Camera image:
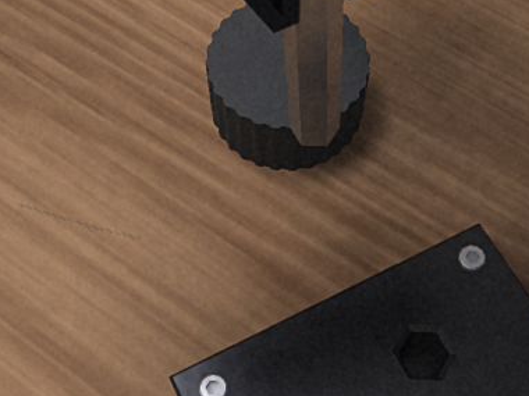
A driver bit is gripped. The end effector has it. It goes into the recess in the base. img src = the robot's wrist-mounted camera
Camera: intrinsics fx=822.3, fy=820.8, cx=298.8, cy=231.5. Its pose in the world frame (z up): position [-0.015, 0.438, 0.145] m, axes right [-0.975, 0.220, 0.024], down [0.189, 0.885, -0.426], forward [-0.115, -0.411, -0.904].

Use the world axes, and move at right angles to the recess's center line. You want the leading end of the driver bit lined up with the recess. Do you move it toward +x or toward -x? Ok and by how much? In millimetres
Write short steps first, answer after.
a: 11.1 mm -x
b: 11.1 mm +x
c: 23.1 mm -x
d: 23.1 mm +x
Move to the right ≈ 26.0 mm, along [-0.89, 0.46, 0.00]
Move away from the viewer ≈ -26.2 mm, along [-0.46, -0.89, 0.00]
x: 26.0 × -0.89 + -26.2 × -0.46 = -11.1 mm
Answer: a
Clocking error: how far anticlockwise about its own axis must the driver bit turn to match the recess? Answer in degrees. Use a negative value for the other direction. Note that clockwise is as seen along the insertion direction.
0
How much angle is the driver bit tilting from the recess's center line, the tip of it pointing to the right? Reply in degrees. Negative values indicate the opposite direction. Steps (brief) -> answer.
Tip at (314, 128)
30 mm back along its center line: (312, 7)
If it were straight, that would be at (324, 2)
The difference has a component of 10.7 px to the left
At about 7.74 px/mm, that's 10.7 / 7.74 = 1.4 mm
Its tail end leans asin(1.4 / 30) = 3° that way, so its tip points to the right
Answer: 3
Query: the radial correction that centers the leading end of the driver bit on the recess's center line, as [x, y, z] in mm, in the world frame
[-11.1, 35.2, 0.0]
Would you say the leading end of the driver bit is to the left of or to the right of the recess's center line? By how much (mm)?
Left, 26.0 mm
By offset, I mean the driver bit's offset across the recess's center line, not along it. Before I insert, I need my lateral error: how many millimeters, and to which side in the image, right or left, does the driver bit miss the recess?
26.0 mm, left
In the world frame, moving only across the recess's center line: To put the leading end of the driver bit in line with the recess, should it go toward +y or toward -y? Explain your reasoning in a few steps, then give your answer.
Move to the right ≈ 26.0 mm, along [-0.89, 0.46, 0.00]
Move away from the viewer ≈ -26.2 mm, along [-0.46, -0.89, 0.00]
y: 26.0 × 0.46 + -26.2 × -0.89 = 35.3 mm
Answer: +y
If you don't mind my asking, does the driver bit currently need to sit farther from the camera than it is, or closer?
closer
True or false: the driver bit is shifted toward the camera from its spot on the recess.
False
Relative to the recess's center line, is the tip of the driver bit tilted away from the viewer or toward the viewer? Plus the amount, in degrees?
Away, 2 degrees
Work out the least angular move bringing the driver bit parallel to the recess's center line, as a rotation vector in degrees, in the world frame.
[1, -3, 0]
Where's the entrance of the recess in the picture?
(424, 352)
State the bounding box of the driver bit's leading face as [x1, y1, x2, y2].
[294, 112, 334, 145]
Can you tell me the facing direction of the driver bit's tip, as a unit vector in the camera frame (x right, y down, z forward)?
[0.03, 0.41, 0.91]
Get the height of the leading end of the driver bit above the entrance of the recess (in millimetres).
17.3 mm
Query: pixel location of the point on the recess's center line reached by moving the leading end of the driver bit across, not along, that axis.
(444, 317)
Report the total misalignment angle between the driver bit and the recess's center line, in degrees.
3 degrees
